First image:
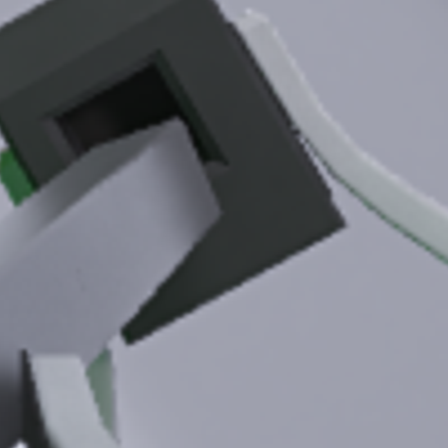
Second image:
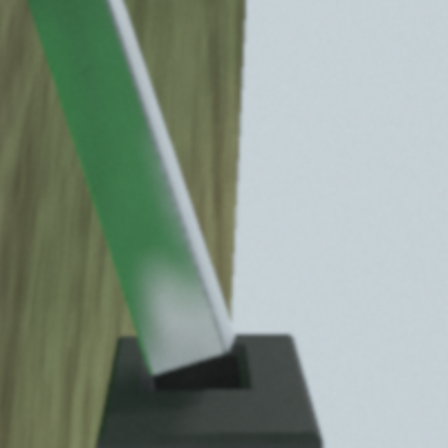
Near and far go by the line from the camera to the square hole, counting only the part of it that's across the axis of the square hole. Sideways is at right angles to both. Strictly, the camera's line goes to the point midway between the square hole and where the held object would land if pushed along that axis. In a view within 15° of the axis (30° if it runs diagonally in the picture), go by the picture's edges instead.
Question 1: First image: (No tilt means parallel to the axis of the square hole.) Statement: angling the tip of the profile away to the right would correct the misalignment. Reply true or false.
false
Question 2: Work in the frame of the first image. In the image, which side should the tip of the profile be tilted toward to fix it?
Left
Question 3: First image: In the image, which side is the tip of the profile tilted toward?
Right
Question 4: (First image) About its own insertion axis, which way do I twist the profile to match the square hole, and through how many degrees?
Counterclockwise, through 5.7 degrees.
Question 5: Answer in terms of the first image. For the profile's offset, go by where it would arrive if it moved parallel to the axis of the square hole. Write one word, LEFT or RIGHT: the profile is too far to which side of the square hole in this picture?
RIGHT
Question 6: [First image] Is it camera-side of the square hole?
No.
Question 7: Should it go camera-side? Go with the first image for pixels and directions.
Yes.
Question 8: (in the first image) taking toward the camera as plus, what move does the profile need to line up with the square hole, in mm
+5.1 mm
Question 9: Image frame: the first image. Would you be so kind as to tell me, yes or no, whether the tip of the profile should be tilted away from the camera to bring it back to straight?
No
